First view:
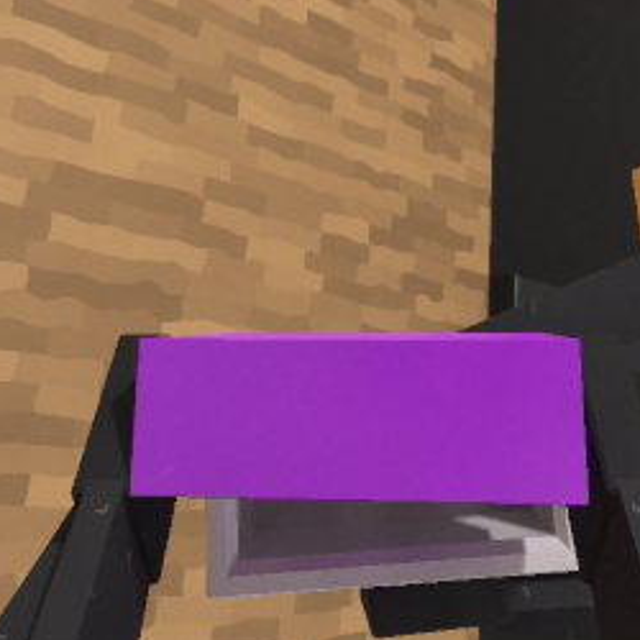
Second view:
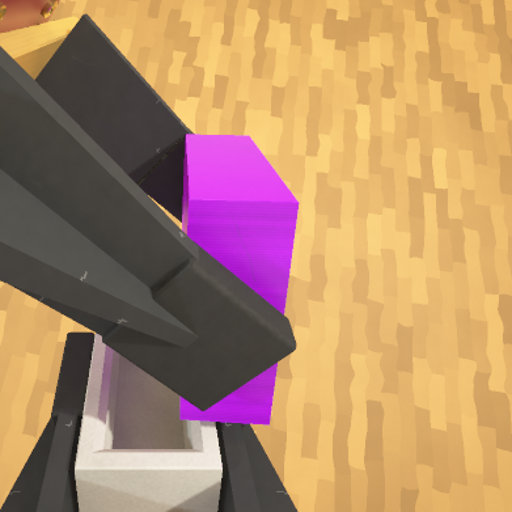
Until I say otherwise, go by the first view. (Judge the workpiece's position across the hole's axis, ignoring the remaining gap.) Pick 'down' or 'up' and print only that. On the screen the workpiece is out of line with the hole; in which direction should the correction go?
down

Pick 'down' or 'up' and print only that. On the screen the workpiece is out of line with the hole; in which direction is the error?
up

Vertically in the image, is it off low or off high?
High

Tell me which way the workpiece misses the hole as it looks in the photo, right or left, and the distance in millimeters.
Left, 1.1 millimeters

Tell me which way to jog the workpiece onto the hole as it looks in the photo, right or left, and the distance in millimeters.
Right, 1.1 millimeters

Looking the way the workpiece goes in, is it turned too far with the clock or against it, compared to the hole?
With it

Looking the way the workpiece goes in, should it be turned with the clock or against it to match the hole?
Against it

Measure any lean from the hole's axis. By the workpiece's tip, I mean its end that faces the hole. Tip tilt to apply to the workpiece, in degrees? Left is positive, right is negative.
+6°

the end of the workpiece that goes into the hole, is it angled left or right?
right
